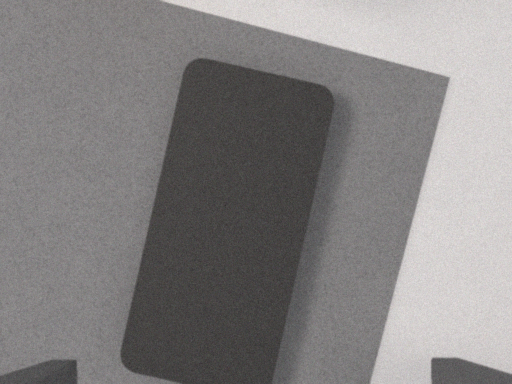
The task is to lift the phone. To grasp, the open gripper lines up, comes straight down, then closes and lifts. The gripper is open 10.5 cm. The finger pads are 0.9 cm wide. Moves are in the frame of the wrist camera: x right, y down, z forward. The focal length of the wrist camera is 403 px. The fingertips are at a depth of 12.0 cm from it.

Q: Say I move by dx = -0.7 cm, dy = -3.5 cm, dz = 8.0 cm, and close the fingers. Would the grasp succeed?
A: Yes.
